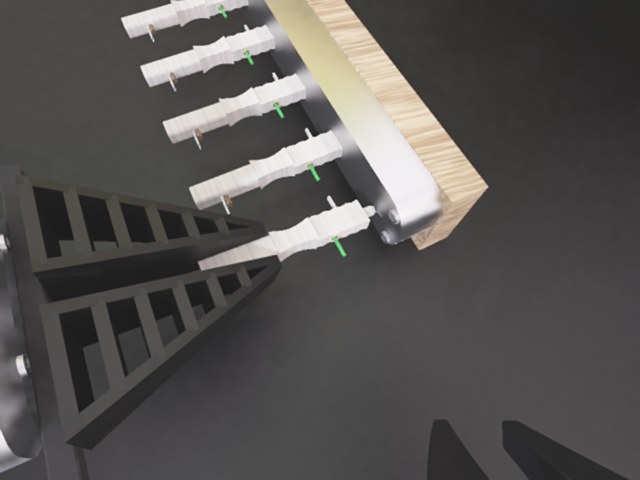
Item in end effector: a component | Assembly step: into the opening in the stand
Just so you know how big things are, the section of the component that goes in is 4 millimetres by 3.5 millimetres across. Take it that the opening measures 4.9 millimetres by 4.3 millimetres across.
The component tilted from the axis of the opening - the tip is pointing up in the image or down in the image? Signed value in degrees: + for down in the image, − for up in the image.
2

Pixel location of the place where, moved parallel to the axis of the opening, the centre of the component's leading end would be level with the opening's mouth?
(375,208)

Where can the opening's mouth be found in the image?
(378,211)

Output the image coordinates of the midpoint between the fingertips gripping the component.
(268,251)

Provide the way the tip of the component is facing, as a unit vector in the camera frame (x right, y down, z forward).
[0.89, -0.35, 0.30]

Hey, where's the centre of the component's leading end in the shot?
(373,209)

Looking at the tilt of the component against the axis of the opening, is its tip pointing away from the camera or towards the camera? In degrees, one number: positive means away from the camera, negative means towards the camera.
7

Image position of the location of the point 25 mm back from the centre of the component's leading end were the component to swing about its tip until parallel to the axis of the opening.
(319,233)

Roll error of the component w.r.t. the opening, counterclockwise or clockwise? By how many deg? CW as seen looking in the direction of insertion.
Hard to tell from this view: probably between 22 degrees clockwise and 26 degrees counterclockwise. I'd look again from closer, or from another side.

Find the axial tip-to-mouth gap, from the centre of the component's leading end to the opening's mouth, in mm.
1

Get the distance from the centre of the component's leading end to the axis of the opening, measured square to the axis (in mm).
2
